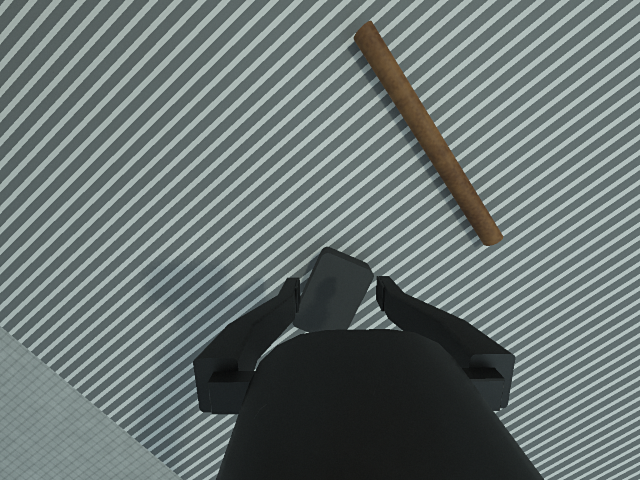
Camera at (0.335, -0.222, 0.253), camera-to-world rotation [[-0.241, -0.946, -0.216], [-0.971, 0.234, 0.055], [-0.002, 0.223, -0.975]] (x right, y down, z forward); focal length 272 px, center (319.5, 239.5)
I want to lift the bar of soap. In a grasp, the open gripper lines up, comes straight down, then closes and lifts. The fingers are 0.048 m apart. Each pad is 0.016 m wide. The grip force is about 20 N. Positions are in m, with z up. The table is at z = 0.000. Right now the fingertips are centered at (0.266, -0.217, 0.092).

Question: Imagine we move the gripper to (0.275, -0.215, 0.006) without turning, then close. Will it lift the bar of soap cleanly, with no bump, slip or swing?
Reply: No
